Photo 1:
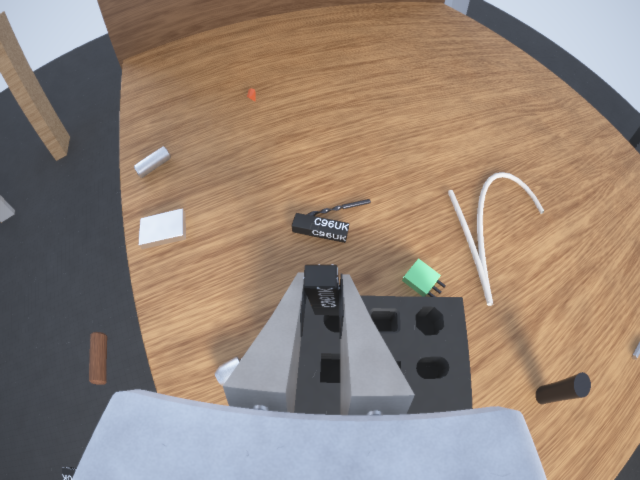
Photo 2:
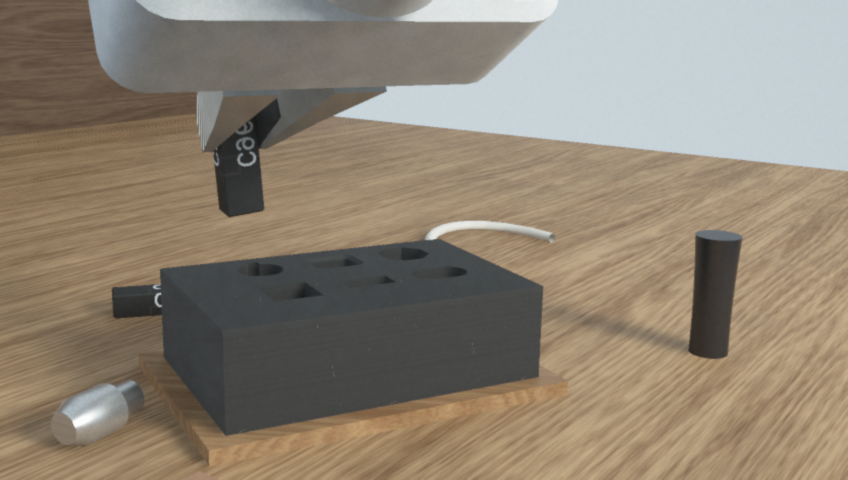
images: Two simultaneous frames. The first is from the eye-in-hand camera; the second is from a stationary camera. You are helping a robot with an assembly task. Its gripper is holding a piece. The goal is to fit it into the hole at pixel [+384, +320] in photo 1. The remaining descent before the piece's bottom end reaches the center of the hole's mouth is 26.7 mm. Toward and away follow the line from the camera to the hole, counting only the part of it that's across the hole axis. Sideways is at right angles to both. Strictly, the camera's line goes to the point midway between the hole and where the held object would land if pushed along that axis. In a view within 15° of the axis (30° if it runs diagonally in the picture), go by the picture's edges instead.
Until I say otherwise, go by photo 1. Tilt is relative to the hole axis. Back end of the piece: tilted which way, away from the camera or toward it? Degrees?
Toward the camera, 5.4°

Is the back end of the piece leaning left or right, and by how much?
Left, 3.9°

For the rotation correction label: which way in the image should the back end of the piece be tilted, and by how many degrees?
Right, 3.9°

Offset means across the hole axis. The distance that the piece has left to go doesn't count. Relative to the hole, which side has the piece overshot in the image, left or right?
Left

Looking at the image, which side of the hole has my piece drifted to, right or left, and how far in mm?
Left, 40.1 mm

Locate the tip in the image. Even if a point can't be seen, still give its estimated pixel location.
(327, 306)

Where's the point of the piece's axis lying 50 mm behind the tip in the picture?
(321, 278)

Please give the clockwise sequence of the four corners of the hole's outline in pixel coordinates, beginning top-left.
(371, 310), (397, 310), (398, 331), (371, 330)

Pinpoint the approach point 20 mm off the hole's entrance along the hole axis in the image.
(390, 311)

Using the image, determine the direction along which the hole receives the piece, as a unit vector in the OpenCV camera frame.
[-0.01, 0.52, 0.86]

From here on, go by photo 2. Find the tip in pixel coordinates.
(241, 211)

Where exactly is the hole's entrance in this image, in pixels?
(334, 261)

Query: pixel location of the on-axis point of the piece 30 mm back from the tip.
(235, 142)

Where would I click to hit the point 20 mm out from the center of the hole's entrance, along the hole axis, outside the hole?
(334, 218)

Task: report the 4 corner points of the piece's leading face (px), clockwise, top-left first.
(221, 210), (254, 204), (262, 211), (229, 217)

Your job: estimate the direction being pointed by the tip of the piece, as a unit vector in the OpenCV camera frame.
[0.03, 0.94, 0.34]

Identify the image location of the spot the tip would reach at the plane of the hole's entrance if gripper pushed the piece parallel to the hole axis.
(243, 271)

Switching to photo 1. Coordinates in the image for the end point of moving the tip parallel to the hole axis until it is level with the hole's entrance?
(326, 318)

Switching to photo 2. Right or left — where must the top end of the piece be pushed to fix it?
It must be pushed to the right.
